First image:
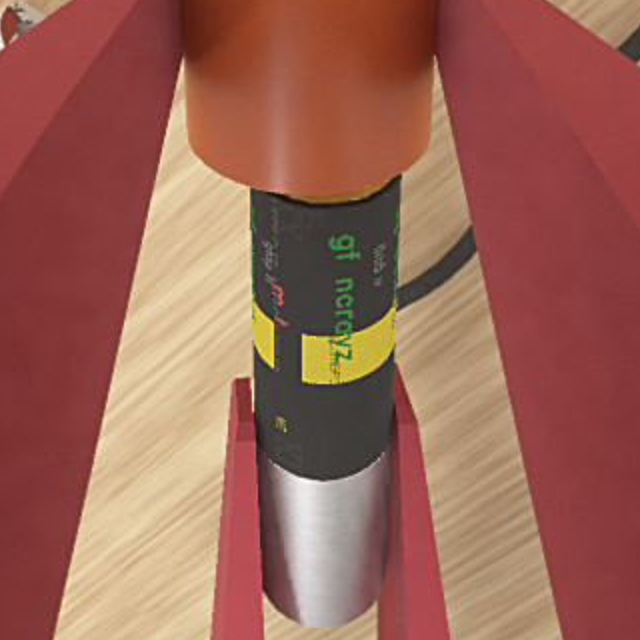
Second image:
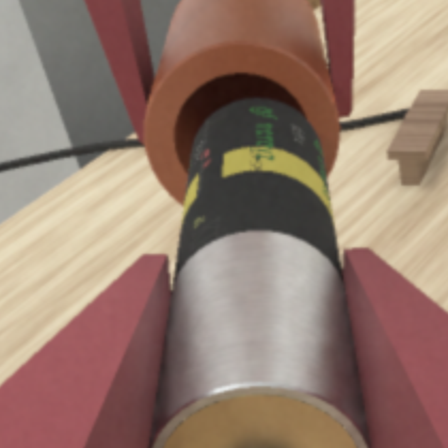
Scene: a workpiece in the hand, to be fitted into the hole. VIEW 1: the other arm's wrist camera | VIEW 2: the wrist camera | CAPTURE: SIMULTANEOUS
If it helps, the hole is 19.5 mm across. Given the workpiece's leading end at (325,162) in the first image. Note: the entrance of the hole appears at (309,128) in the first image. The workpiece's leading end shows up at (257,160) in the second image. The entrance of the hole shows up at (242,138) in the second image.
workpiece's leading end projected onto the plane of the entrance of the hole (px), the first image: (325,122)
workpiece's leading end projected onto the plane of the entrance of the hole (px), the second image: (257,145)
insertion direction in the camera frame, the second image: [-0.01, -0.49, 0.87]
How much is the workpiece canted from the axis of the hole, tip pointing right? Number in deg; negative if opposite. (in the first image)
0
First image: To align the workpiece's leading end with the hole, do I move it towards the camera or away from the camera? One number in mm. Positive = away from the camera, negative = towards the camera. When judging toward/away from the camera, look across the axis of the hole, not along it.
-1.4
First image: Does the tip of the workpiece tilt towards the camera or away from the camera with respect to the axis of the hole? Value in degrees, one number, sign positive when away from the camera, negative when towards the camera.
0
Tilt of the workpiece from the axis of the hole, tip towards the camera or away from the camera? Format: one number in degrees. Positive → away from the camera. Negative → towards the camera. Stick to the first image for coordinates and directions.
0
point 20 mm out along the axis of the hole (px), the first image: (308,272)
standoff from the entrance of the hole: 5.4 mm
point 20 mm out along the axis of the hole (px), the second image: (240,198)
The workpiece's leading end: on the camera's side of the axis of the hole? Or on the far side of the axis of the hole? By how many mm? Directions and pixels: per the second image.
far side, 1.1 mm
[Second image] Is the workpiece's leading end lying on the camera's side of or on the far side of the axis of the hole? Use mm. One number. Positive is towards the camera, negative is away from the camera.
-1.1
